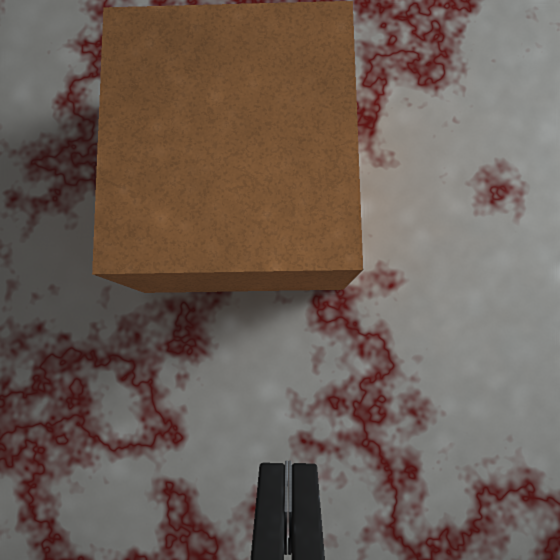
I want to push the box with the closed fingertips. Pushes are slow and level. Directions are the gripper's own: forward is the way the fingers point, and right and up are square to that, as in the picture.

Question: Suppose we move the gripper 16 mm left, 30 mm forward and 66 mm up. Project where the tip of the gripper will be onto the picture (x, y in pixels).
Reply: (233, 210)

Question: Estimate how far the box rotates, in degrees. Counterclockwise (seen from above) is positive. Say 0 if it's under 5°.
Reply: 0
